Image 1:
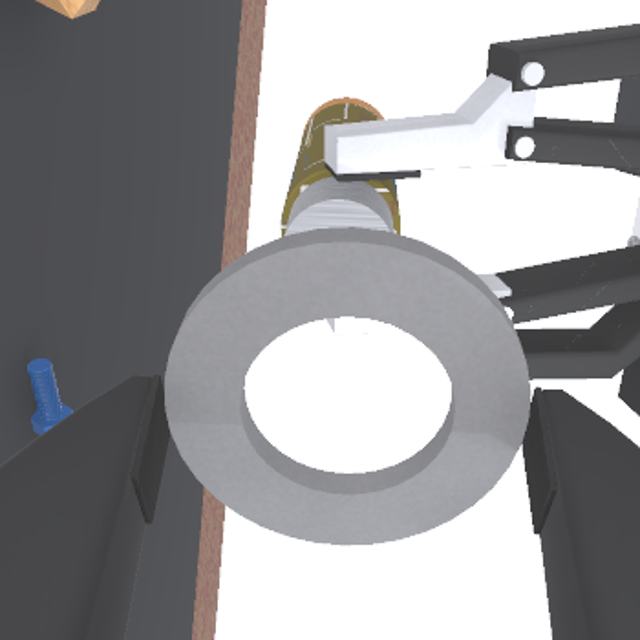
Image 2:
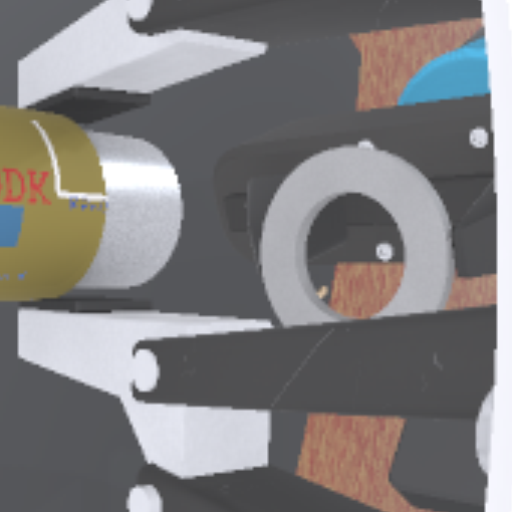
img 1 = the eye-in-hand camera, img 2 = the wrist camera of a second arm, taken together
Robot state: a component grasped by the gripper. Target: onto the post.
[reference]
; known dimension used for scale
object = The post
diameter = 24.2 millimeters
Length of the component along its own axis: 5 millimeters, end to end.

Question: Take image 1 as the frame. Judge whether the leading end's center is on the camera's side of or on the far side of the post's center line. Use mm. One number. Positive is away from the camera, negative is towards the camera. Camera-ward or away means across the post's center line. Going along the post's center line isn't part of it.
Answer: -6.3
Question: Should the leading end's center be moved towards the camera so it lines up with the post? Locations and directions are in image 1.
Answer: no
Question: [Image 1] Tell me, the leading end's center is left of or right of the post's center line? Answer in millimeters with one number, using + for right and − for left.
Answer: 2.8
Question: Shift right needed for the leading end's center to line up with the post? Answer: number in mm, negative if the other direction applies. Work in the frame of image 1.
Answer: -2.8
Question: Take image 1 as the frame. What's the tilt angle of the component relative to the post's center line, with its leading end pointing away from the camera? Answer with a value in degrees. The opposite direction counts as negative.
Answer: -3.6
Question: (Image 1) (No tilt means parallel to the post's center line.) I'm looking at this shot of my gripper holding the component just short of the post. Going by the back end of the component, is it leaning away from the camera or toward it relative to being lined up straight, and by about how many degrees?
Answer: Away from the camera, 3.6°
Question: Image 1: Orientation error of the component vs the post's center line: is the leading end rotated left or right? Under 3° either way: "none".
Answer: none
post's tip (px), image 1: (338, 255)
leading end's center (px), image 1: (348, 392)
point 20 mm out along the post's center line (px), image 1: (336, 292)
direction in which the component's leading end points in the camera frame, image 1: [0.00, -0.56, 0.83]
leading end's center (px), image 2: (348, 256)
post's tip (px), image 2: (124, 212)
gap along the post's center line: 69.3 mm
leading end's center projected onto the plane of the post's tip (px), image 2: (138, 250)
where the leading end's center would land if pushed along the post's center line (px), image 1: (353, 227)
